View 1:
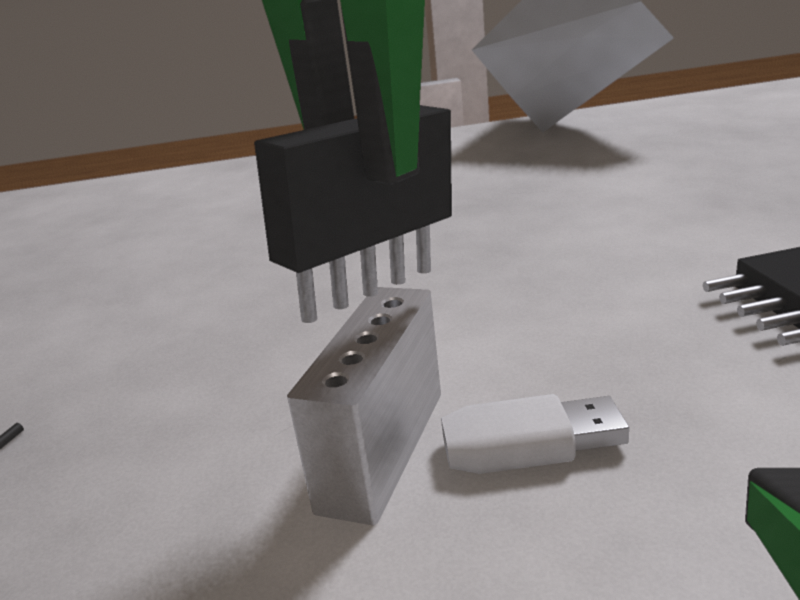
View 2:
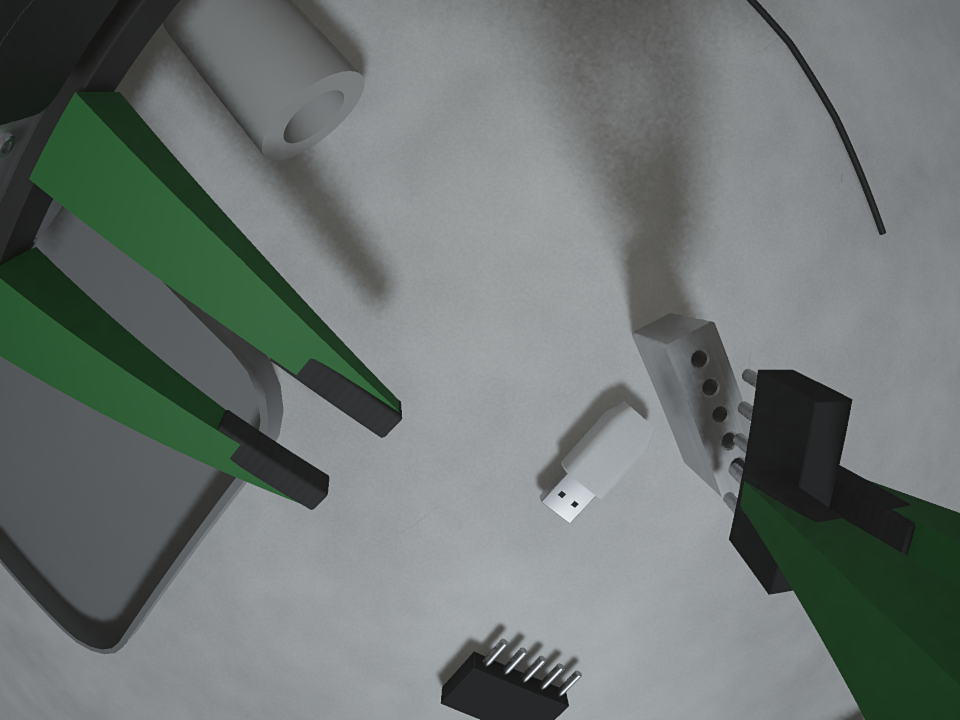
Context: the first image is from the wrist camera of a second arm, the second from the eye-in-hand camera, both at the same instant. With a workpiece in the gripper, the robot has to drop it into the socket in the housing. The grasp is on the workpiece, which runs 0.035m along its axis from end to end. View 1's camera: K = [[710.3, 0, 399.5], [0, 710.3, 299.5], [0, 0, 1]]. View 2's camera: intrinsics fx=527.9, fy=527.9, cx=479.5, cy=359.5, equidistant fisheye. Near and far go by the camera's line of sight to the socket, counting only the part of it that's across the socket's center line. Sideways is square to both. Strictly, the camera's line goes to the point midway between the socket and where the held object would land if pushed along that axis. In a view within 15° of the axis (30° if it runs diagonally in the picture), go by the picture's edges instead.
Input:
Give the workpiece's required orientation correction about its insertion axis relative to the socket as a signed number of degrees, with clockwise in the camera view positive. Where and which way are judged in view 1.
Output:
-27°
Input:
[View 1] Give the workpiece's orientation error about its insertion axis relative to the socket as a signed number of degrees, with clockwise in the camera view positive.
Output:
27°
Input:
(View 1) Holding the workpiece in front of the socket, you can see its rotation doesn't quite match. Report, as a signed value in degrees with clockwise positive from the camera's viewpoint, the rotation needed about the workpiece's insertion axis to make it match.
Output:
-27 degrees
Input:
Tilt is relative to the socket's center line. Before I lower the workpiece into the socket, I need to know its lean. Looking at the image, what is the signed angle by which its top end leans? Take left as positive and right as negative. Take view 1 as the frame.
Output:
-4°
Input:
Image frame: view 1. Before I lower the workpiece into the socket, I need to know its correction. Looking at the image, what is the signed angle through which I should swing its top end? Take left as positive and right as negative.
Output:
4°
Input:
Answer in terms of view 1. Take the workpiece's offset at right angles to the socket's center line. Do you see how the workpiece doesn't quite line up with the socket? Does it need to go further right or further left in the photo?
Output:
It needs to go further left.
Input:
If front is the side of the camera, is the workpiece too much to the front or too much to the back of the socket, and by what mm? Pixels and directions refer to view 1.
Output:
Too much to the back, 3.7 mm.
